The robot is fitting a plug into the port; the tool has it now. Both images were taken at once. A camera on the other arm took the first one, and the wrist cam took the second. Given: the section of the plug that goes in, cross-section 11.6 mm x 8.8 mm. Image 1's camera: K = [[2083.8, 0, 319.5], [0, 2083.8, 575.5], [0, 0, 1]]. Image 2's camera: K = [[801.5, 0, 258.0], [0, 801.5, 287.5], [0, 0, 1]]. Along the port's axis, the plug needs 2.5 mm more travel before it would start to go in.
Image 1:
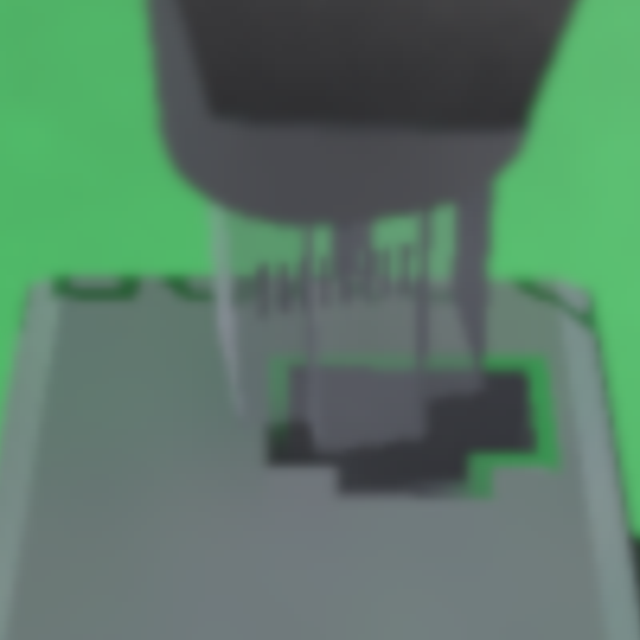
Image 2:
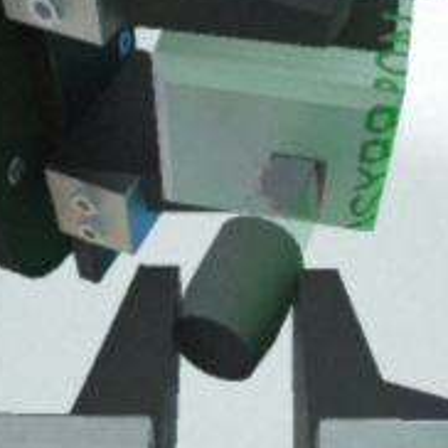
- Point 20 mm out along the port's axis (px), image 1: [429, 34]
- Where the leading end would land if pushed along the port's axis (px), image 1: [347, 403]
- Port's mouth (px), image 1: [410, 410]
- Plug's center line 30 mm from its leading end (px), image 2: [222, 331]
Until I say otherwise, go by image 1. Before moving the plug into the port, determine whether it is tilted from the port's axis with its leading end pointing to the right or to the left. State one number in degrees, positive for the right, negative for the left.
1
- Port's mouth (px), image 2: [295, 187]
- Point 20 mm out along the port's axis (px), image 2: [276, 285]
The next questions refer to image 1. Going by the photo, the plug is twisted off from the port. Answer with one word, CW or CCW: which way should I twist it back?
CW
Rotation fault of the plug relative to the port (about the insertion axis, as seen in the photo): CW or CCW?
CCW
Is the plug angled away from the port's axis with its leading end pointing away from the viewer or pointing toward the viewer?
Away
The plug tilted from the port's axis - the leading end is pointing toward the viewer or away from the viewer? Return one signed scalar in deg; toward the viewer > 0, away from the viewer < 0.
-12
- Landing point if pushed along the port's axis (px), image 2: [300, 174]
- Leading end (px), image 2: [298, 186]
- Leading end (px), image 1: [348, 361]
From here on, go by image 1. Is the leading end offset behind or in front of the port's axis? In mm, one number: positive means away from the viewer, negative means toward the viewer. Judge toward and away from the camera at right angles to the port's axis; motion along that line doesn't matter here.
0.4
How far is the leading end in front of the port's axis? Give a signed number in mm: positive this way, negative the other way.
-0.4
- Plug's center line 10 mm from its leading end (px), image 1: [346, 209]
